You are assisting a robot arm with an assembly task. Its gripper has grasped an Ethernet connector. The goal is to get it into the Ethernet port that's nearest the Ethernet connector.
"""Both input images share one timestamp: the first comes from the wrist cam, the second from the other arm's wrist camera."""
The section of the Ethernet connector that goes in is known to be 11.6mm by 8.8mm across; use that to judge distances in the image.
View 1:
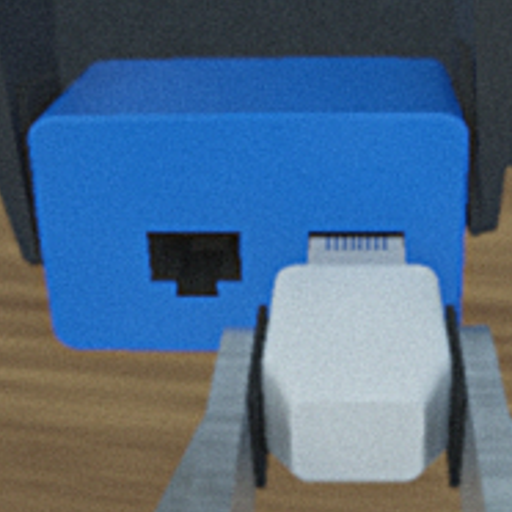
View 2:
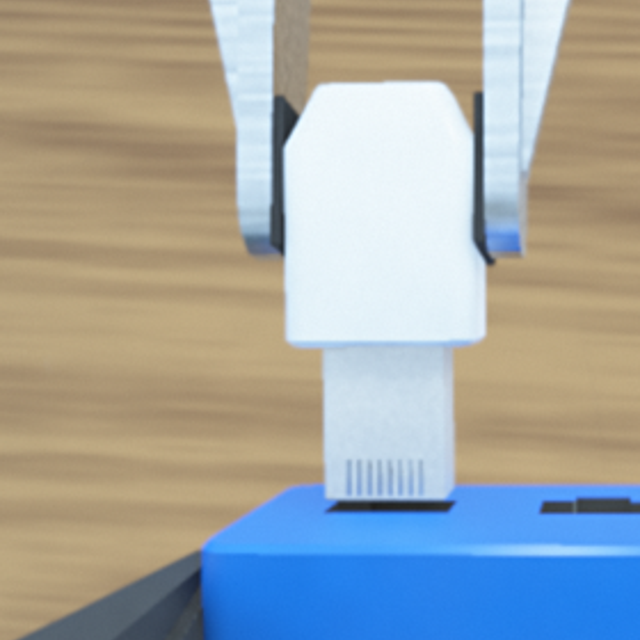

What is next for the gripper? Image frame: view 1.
It's lined up and straight, so guide it straight in.
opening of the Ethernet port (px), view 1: (356, 257)
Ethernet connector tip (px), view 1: (356, 261)
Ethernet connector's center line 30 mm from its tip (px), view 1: (356, 386)
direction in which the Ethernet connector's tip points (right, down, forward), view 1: [-0.04, -0.39, 0.92]
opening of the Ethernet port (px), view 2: (391, 506)
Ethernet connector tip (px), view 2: (391, 495)
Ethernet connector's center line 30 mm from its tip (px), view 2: (387, 190)
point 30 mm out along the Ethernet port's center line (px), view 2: (387, 202)
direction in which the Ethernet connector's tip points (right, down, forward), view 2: [0.01, 1.00, 0.03]
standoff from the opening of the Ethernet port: 1.1 mm
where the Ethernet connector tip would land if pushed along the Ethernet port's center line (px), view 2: (391, 506)
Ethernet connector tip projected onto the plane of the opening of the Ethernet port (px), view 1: (356, 257)
